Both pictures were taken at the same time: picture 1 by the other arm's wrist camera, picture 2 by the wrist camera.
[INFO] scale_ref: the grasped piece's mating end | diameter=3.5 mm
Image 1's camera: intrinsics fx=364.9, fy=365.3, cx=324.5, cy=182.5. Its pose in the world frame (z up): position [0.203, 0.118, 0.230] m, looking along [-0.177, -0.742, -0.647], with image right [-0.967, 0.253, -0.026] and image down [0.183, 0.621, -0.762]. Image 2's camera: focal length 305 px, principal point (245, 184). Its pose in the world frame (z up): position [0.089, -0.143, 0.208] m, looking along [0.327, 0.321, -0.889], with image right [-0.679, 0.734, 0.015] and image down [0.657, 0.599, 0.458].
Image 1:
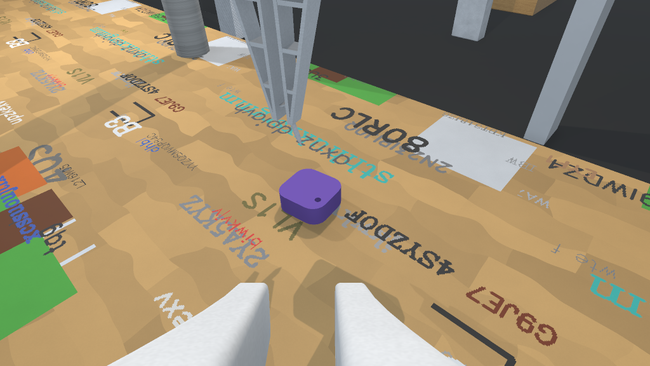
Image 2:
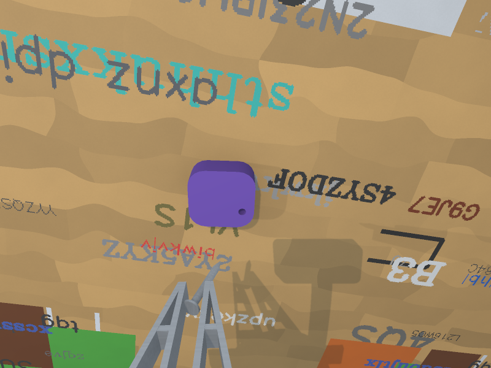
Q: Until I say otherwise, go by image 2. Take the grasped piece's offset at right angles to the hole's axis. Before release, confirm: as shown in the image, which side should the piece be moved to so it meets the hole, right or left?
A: Right

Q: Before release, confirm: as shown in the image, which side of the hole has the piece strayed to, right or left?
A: Left

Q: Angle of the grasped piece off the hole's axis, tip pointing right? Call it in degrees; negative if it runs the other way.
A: 21
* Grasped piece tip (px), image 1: (301, 144)
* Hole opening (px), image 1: (317, 199)
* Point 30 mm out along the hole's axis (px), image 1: (316, 167)
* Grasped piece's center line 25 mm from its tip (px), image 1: (287, 110)
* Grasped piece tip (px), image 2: (220, 261)
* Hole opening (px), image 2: (242, 211)
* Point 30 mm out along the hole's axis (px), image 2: (242, 242)
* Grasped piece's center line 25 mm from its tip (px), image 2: (196, 299)
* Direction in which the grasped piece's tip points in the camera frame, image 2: [0.34, -0.43, 0.84]
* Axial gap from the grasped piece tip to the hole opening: 44.6 mm
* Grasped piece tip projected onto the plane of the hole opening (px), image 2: (224, 212)
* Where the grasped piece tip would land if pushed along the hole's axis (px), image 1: (305, 194)

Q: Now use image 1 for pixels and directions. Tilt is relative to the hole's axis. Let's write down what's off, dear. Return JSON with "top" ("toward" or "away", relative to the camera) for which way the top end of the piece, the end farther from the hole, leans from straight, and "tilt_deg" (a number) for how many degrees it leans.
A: {"top": "away", "tilt_deg": 13}

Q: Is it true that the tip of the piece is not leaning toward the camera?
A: No
